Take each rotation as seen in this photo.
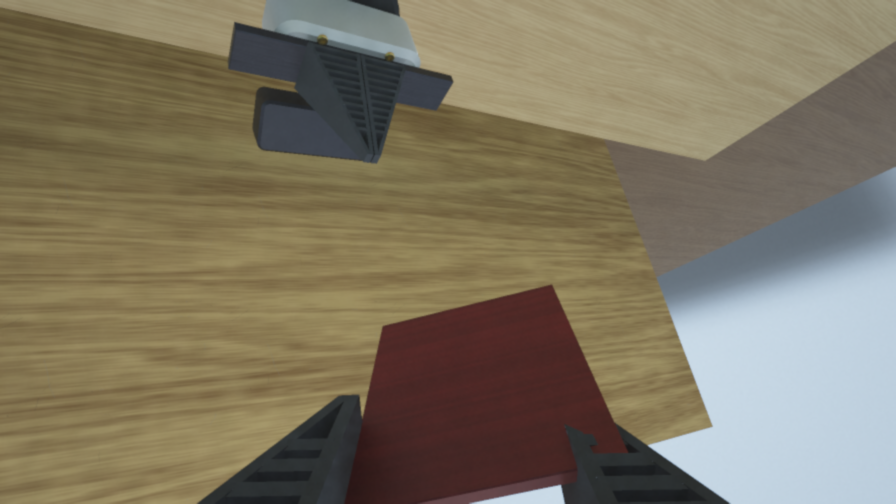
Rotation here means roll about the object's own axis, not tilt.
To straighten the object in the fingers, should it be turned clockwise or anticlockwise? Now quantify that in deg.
Clockwise, 14°
